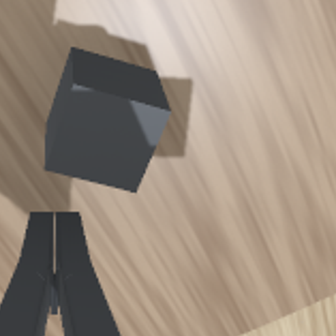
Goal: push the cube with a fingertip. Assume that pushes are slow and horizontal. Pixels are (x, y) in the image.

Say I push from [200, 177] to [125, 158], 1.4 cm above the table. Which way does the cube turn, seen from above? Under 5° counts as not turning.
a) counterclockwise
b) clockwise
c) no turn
b

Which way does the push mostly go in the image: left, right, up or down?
left
